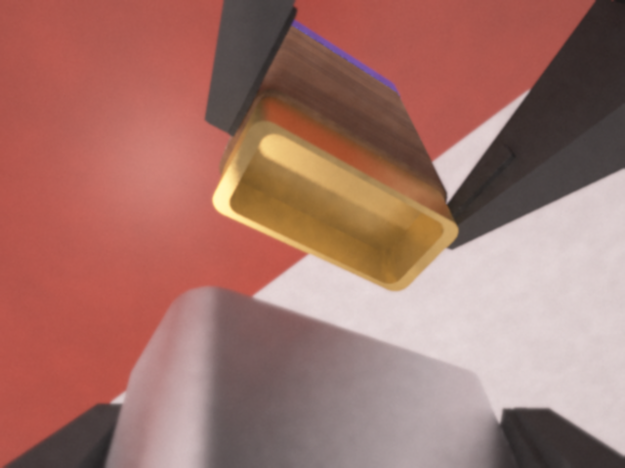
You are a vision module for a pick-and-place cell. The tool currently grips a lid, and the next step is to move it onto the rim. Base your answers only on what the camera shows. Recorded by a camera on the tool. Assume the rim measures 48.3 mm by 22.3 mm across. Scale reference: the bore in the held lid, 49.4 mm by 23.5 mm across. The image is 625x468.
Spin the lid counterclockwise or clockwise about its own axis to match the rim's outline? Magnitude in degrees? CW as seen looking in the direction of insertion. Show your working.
Across its leading end, its midline runs from (150, 338) to (438, 415)
Matched to the rim, that would run from (149, 340) to (440, 414)
So it's rolled about 1° clockwise
Answer: Counterclockwise, 1°
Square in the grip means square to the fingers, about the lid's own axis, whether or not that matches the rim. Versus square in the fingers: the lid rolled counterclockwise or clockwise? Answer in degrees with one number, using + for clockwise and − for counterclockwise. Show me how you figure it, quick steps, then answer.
Across its leading end, its midline runs from (150, 338) to (438, 415)
Square in the fingers, that would run from (145, 395) to (477, 370)
So it's rolled about 31° clockwise
Answer: 31
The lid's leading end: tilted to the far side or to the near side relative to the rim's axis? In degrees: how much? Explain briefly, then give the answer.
If it were straight, the lid would be seen about 55° from end-on
It's seen about 58° from end-on
Its rear end leans 58 - 55 = 3° to the far side, so its leading end points to the near side
Answer: Near side, 3°
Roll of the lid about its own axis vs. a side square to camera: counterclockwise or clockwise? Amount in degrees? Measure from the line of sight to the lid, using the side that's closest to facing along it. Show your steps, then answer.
Across its leading end, its midline runs from (150, 338) to (438, 415)
Square to the camera, that would run from (149, 403) to (480, 362)
So it's rolled about 36° clockwise
Answer: Clockwise, 36°
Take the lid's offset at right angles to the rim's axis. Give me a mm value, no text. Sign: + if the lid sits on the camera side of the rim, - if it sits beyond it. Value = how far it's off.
-9.4
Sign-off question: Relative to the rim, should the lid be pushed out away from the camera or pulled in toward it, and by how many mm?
In toward the camera, 9.4 mm
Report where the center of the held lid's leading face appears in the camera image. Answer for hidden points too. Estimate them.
(316, 382)
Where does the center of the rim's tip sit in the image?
(338, 218)
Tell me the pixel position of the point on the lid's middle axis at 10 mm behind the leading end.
(323, 446)
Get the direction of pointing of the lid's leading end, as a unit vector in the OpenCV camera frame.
[-0.09, -0.62, 0.78]
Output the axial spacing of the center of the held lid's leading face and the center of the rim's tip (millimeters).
32.4 mm
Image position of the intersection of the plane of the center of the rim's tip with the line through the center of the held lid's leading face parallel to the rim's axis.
(315, 254)
